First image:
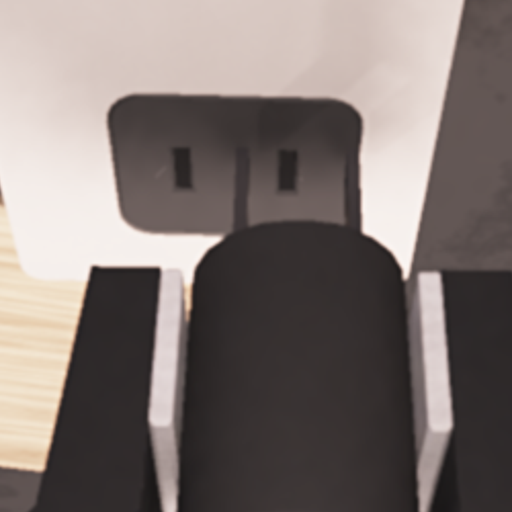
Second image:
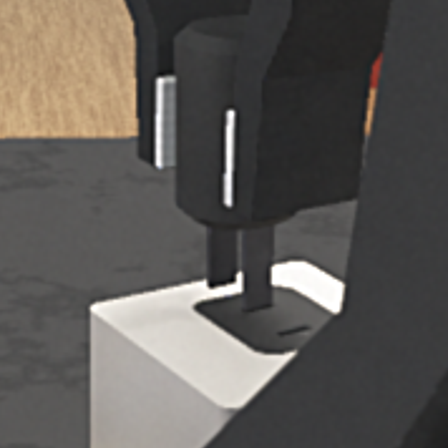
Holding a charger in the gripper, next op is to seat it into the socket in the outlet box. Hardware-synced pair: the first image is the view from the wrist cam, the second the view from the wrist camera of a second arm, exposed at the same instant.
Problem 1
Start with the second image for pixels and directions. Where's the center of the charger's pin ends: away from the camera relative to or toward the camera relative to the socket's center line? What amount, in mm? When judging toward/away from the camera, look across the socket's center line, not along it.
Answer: 4.1 mm away
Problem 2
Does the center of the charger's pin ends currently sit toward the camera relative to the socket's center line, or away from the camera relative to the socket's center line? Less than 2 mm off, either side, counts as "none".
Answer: away
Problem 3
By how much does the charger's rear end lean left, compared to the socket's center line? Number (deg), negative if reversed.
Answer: 1
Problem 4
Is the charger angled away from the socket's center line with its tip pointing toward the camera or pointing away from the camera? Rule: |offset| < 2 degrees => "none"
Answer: none
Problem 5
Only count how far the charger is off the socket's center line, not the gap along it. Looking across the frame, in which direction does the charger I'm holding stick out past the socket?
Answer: To the left.
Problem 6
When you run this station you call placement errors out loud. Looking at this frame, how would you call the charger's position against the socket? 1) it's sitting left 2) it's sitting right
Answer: 1
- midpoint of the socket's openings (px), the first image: (234, 171)
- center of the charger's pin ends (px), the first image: (297, 165)
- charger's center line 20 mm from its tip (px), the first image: (297, 299)
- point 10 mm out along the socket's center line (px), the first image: (232, 234)
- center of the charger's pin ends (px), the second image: (239, 296)
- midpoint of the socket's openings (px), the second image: (275, 318)
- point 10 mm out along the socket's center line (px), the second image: (277, 270)
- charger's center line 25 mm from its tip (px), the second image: (241, 177)
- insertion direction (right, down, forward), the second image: [-0.08, 0.94, 0.32]
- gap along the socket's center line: 2.6 mm
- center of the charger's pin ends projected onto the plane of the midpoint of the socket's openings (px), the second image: (238, 309)
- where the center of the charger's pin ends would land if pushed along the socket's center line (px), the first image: (297, 149)
